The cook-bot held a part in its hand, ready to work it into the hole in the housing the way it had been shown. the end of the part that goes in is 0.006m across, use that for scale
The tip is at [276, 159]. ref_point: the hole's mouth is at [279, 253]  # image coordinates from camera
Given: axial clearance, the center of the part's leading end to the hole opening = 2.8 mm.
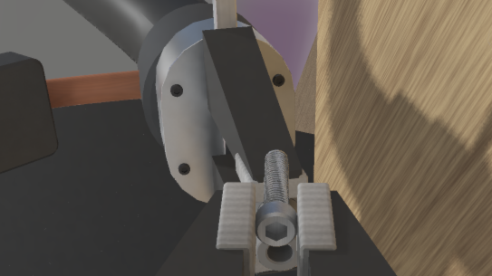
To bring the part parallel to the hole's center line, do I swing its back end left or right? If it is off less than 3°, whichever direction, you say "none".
none
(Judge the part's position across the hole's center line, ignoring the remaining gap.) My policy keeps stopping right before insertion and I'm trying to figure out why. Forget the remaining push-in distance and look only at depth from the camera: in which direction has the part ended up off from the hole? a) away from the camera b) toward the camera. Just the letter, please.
b
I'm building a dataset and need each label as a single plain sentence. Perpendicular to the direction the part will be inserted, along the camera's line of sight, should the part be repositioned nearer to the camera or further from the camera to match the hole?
It should be repositioned further from the camera.
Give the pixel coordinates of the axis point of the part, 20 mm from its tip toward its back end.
[276, 204]
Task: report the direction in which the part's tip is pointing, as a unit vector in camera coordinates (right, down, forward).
[0.02, -0.55, 0.83]
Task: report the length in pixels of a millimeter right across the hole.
3.5
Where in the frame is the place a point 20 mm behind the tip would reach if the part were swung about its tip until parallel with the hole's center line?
[276, 204]
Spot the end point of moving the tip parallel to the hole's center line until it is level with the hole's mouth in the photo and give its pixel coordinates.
[276, 153]
